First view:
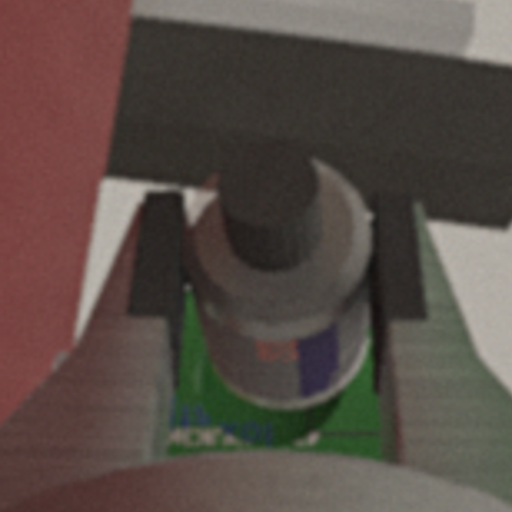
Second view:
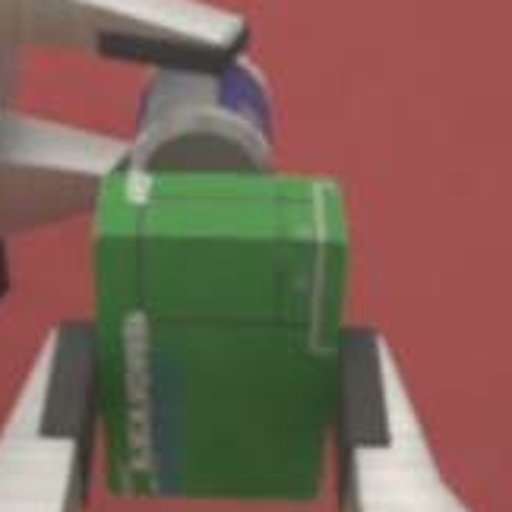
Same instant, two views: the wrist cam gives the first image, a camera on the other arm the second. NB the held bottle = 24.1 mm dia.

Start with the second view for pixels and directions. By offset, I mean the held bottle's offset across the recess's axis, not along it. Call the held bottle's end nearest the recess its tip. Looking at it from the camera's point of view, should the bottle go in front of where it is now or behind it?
behind
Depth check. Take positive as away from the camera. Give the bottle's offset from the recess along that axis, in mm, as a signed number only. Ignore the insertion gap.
-2.5
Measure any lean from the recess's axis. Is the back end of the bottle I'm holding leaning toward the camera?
No.
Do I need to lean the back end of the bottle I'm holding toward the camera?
Yes.
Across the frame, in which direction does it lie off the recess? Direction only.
left
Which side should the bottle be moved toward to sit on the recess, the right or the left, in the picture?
right
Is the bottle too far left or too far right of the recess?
left
